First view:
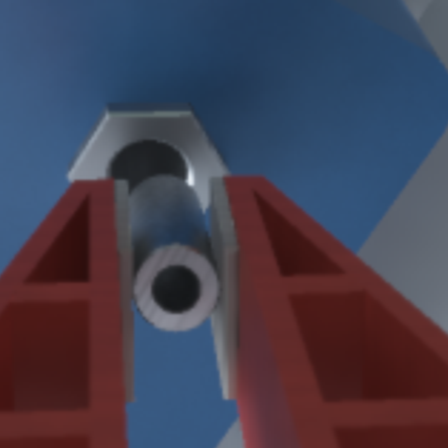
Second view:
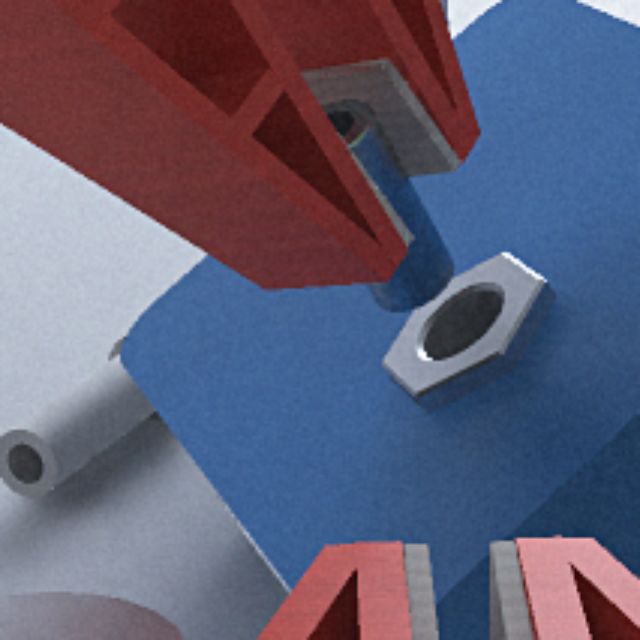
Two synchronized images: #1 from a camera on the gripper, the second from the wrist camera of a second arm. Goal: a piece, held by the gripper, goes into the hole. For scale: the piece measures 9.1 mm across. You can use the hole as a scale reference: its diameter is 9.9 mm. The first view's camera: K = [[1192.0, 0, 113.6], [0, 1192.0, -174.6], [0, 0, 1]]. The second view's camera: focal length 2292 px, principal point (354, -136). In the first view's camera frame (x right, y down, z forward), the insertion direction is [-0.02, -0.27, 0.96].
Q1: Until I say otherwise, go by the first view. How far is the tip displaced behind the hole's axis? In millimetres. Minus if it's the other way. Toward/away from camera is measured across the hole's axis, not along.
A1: 0
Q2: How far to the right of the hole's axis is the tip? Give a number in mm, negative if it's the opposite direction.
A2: 1
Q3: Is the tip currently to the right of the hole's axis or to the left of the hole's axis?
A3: Right
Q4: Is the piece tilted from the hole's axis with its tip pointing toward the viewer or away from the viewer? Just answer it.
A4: Away
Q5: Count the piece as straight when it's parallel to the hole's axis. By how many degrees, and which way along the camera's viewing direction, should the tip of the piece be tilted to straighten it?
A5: 13° toward the camera
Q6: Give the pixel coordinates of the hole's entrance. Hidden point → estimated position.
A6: (149, 177)
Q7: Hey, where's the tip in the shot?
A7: (163, 212)
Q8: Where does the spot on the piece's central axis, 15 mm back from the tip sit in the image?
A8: (172, 265)
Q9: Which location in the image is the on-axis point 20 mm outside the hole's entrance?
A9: (158, 279)
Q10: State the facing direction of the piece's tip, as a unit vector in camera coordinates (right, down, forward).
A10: [-0.02, -0.05, 1.00]
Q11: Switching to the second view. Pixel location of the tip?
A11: (413, 279)
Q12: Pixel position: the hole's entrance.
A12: (460, 321)
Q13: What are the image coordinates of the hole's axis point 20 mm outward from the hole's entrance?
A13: (350, 182)
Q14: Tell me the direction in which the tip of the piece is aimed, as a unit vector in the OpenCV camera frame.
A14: [0.40, 0.79, 0.46]
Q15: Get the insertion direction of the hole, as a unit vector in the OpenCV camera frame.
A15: [0.57, 0.76, 0.31]
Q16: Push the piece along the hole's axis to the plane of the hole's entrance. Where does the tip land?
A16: (454, 330)
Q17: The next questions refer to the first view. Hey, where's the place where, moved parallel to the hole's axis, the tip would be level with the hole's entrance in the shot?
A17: (159, 177)
